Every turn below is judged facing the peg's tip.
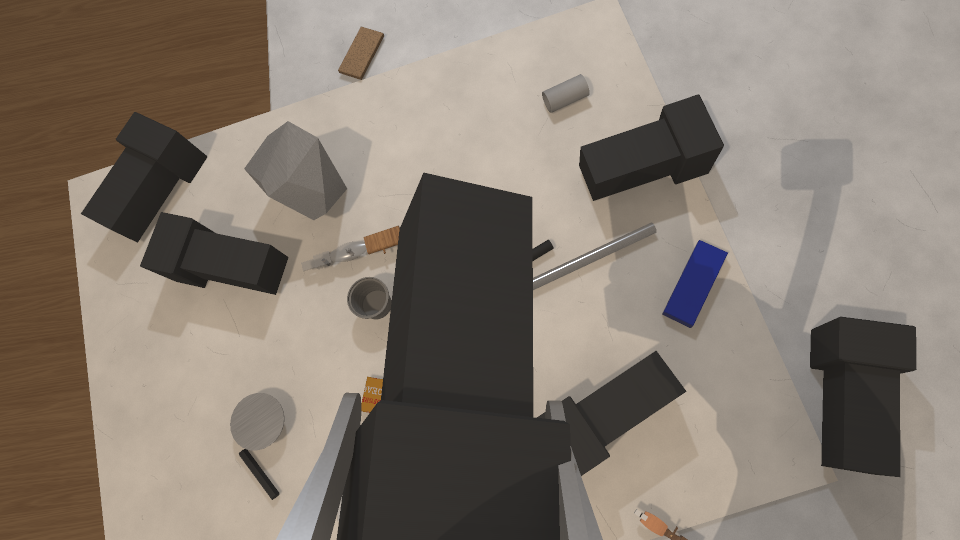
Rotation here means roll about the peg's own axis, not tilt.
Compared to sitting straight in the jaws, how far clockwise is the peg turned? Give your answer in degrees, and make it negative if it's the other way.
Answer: -17
